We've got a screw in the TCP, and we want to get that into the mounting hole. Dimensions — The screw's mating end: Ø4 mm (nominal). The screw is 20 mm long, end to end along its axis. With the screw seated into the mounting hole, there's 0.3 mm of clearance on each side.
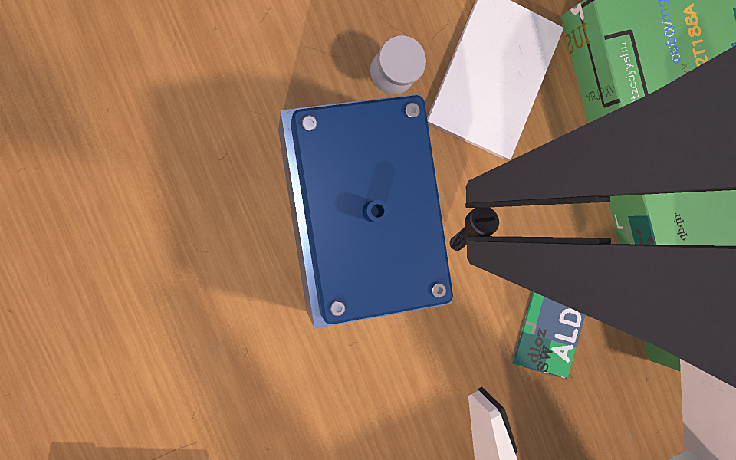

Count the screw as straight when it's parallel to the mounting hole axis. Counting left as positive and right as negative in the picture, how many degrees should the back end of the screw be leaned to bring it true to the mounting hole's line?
3.8°
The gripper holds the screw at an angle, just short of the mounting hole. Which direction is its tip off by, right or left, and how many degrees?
Left, 3.8 degrees
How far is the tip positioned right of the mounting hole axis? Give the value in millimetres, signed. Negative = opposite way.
+14
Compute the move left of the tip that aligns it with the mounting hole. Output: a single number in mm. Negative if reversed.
+14
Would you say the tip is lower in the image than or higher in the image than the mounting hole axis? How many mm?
lower, 10 mm
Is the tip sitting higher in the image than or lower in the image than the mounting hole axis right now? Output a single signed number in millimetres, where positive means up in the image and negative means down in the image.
-10
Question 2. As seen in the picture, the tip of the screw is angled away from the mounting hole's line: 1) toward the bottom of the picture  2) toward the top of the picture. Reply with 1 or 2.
1
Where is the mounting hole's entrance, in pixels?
[377, 210]
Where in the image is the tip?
[456, 244]
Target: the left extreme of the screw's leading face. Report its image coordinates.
[449, 243]
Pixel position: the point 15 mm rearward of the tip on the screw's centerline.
[477, 225]
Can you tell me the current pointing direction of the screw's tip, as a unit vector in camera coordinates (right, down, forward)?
[-0.22, 0.32, 0.92]
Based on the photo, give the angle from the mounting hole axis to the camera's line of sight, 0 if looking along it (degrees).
10.7°
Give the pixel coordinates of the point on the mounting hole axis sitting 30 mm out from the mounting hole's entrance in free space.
[397, 208]
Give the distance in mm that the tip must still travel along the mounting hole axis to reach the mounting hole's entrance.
Unclear from nearly end-on: probably 36 to 57 mm. A side view would help.
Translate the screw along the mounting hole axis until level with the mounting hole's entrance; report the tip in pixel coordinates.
[417, 240]
